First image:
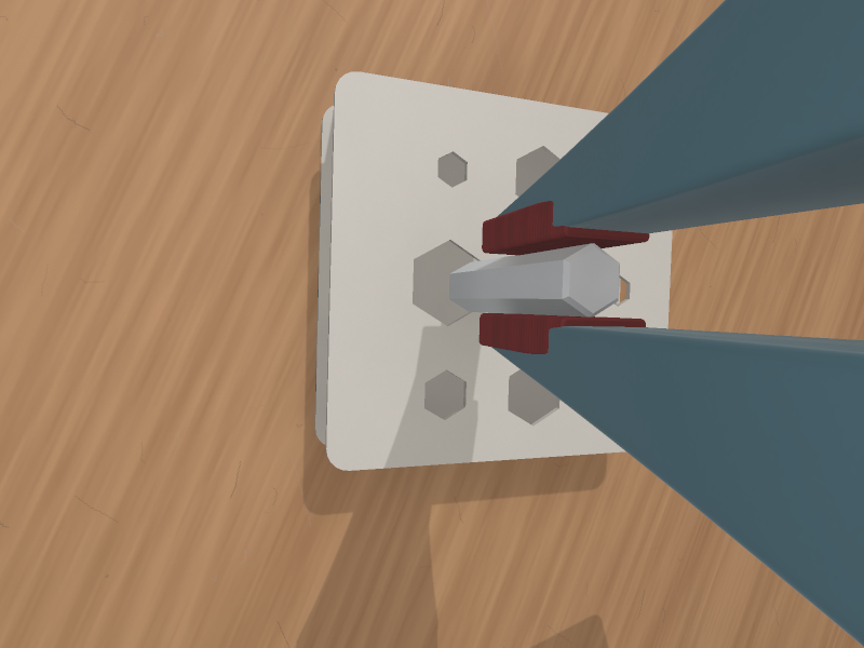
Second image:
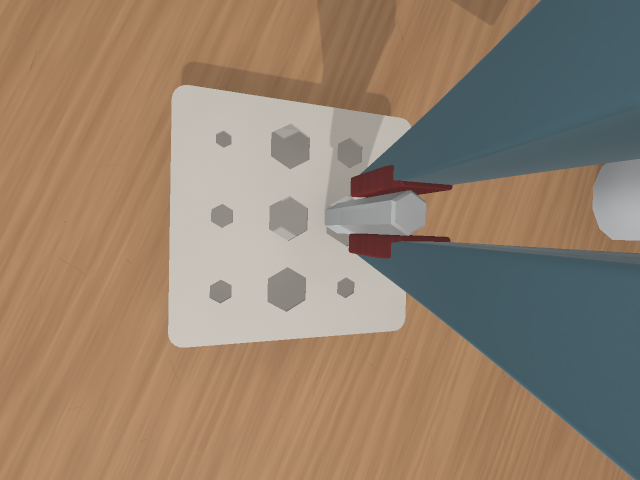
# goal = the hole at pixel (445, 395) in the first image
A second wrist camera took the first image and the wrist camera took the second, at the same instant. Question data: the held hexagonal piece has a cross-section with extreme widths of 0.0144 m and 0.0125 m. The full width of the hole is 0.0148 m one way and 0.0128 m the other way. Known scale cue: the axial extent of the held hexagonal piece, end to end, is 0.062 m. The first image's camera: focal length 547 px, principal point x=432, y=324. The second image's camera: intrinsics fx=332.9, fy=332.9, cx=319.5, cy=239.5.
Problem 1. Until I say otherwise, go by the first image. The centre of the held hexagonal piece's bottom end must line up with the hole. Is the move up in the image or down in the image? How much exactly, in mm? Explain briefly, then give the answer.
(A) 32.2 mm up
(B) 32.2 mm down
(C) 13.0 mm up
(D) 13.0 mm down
Leading end at x=468, y=287, hole at x=445, y=395
Gap along the axis ≈ 0.2 mm
Pushed straight in, it lands at x=468, y=287
Its miss has a component of 110.2 px up in the image
Scale that way ≈ 3.42 px/mm
Offset = 110.2 / 3.42 = 32.2 mm
Answer: B
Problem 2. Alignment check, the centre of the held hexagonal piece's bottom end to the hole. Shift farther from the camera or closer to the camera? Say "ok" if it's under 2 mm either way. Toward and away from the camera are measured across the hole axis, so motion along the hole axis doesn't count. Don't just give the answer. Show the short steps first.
The first image: leading end at x=468, y=287, hole at x=445, y=395
The second image: leading end at x=336, y=218, hole at x=350, y=152
Let g be the gap along the axis, d the offset away from the first image's camera, and s the offset downward in the first image
s ≈ -32.3 mm
In the first image it looks -7.4 mm out along the axis: 0.38 g + 0.89 d + 0.24 s = -7.4
In the second image it looks -18.9 mm out along the axis: 0.45 g - 0.68 d + 0.58 s = -18.9
Solving: g = 0.1 mm, d = 0.3 mm
Answer: ok
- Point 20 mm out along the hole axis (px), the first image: x=472, y=407
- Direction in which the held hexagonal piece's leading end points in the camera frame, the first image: [-0.32, -0.04, 0.95]
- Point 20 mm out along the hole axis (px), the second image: x=369, y=143
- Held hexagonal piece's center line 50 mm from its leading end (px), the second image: x=390, y=214
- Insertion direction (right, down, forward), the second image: [-0.32, -0.04, 0.95]
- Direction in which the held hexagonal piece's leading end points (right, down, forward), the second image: [-0.32, -0.03, 0.95]
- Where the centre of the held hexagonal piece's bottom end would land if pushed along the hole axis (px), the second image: x=336, y=218
